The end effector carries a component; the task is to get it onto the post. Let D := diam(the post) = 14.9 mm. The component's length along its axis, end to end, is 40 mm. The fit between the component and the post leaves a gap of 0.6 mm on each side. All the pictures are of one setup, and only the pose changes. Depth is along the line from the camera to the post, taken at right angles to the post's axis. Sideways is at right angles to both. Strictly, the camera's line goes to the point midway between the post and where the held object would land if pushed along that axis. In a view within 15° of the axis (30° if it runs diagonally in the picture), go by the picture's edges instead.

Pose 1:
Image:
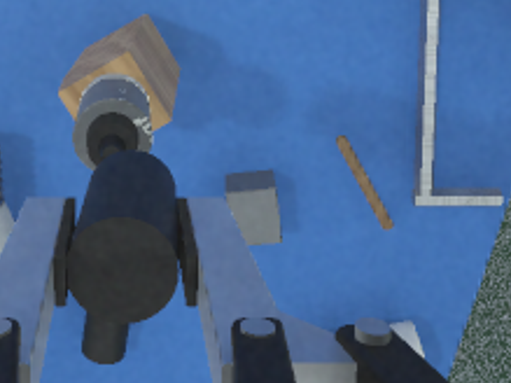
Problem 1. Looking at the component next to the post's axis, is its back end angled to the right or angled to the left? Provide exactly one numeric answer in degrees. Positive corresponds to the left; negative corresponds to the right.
3
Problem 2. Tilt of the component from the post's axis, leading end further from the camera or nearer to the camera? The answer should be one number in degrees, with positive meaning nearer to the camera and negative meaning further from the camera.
0

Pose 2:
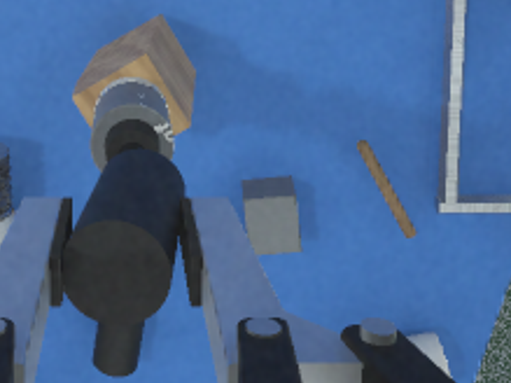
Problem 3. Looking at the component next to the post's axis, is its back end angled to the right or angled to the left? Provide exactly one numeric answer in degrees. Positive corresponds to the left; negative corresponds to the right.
8
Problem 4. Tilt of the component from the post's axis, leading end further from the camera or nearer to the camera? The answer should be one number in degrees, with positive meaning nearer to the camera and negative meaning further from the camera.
1

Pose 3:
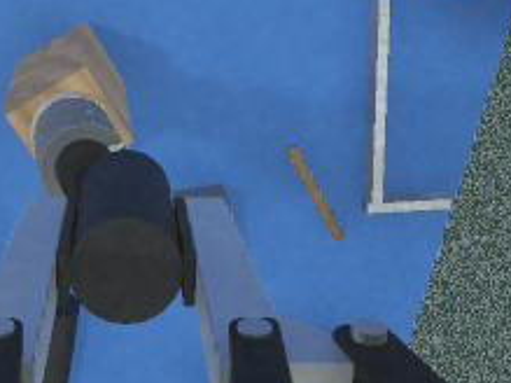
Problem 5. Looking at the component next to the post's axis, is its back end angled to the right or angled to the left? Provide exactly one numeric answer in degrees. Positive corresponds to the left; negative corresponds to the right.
9

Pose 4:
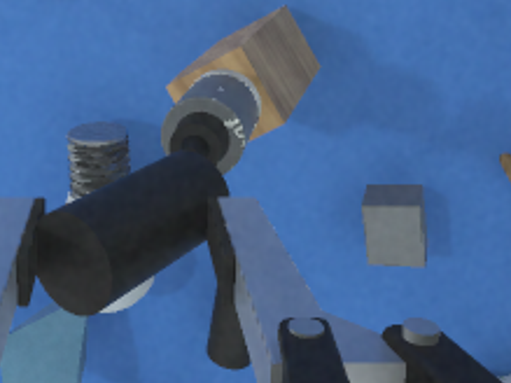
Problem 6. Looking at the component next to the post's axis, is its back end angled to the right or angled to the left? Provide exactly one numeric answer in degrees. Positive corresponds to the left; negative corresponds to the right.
18
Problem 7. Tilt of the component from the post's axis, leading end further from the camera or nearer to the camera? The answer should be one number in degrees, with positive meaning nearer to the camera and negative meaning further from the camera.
12

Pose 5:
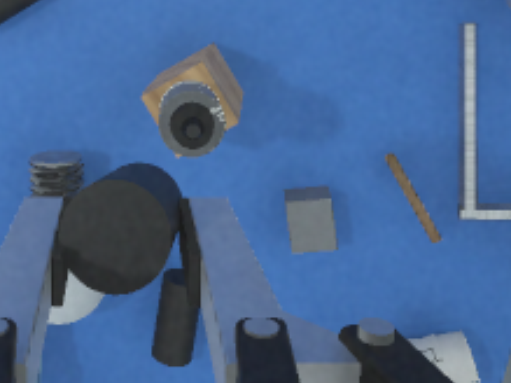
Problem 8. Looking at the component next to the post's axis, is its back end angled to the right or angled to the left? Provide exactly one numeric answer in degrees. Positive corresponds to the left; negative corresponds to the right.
4
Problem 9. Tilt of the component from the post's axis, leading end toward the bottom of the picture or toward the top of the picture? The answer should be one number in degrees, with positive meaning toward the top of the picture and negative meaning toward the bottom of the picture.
-7

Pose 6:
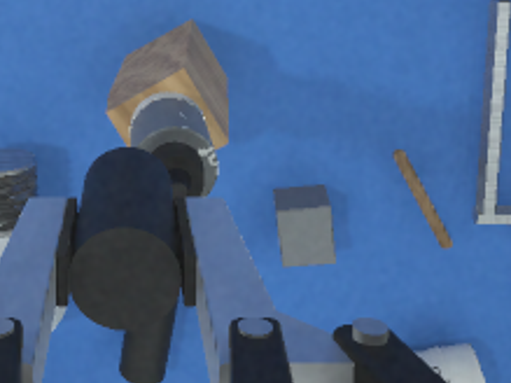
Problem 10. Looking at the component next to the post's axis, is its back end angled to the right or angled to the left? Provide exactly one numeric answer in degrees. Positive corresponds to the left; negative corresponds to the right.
1
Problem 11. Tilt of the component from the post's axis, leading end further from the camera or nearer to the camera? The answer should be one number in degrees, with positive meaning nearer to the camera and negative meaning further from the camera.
2

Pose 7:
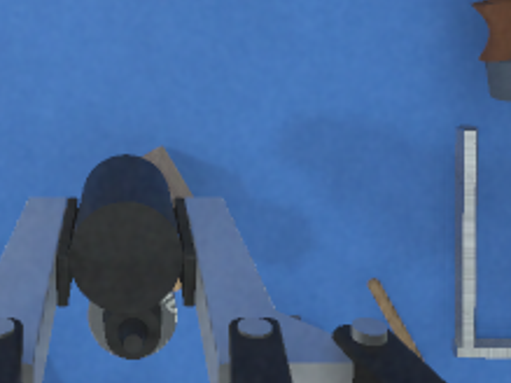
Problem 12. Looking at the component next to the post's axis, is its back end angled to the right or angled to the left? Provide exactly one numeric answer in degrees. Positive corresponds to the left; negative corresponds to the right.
0
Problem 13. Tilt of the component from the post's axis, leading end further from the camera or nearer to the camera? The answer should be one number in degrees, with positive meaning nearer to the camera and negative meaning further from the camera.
0

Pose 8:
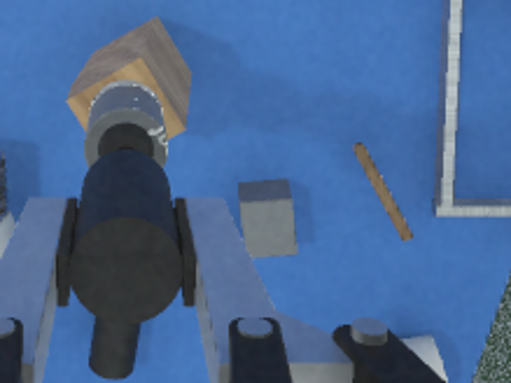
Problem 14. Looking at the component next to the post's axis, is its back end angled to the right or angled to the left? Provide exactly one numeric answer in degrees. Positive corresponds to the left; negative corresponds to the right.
0
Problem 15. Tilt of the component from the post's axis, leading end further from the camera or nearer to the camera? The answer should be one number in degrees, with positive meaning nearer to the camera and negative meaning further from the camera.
0
